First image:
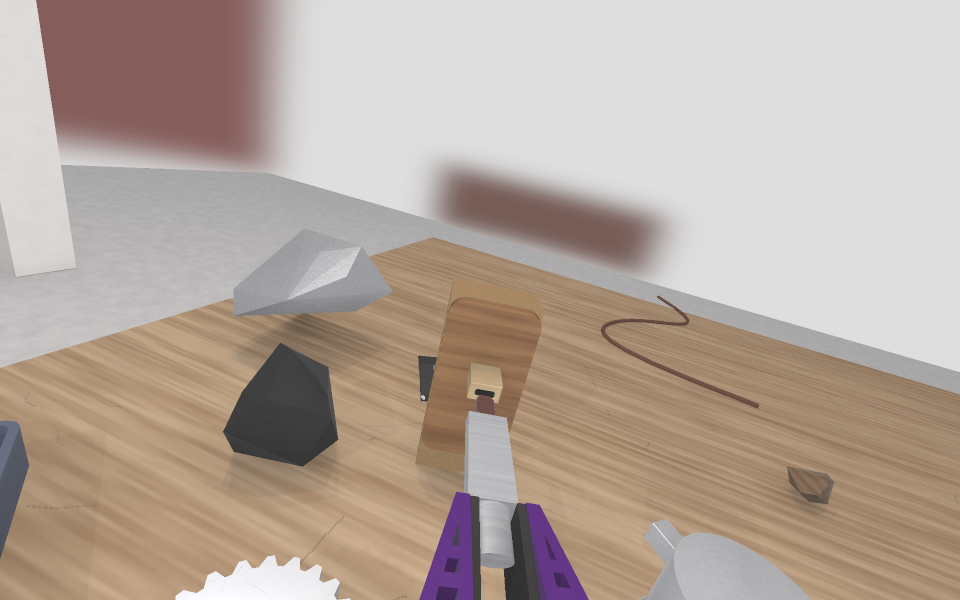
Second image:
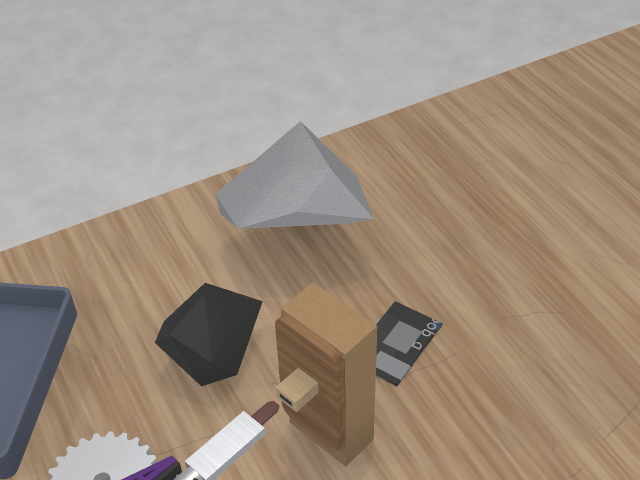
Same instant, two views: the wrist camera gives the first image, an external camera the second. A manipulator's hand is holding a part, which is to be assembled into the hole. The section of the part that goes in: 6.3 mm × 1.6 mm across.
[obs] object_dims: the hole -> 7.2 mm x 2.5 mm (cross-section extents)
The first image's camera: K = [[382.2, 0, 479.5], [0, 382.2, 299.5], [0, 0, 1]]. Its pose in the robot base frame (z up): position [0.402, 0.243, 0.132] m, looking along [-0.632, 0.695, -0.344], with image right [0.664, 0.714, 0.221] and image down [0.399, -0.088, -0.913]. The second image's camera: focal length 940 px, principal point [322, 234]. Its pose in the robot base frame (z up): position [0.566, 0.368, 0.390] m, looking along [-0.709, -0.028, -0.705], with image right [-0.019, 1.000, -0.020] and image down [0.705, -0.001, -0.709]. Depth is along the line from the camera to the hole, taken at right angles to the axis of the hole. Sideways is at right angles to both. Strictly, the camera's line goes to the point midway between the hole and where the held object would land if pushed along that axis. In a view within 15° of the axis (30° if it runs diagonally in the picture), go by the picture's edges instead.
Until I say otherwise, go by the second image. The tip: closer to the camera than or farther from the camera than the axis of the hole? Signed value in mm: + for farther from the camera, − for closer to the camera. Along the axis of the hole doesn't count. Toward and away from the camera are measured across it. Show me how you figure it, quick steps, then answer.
The second image: tip at [276, 403], hole at [285, 399]
The first image: tip at [484, 396], hole at [484, 393]
Let g be the gap along the axis, d the offset away from the second image's camera, and s the offset downward in the second image
s ≈ -1.4 mm
In the second image it looks 4.0 mm out along the axis: 0.92 g + 0.38 d = 4.0
In the first image it looks -0.1 mm across the axis (right is positive): -0.69 d + 0.72 s = -0.1
Solving: g = 4.9 mm, d = -1.3 mm
So: -1.3
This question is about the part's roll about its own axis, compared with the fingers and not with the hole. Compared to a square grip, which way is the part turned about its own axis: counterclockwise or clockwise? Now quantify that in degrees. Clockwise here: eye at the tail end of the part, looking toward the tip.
1 degree clockwise
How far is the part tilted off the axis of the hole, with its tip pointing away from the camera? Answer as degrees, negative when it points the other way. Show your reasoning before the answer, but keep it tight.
Tip at [276, 403]
30 mm back along its center line: [225, 448]
If it were straight, that would be at [225, 448]
The difference has a component of 0.2 px closer to the camera
At about 0.77 px/mm, that's 0.2 / 0.77 = 0.3 mm
Its tail end leans asin(0.3 / 30) = 1° that way, so its tip points farther from the camera
So: 1
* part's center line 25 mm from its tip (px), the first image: [487, 446]
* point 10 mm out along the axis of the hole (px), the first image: [485, 410]
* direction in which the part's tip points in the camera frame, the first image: [-0.02, -0.35, 0.94]
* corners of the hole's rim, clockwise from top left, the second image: [279, 393], [291, 402], [291, 406], [280, 396]
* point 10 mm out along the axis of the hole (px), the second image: [269, 414]
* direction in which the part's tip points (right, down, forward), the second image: [0.68, -0.52, 0.52]
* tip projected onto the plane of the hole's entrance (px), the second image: [284, 396]
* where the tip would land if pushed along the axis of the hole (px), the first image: [484, 388]
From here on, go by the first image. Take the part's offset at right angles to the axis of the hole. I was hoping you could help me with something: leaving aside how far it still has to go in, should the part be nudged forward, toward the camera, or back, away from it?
back
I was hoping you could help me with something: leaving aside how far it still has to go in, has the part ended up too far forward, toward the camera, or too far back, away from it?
forward
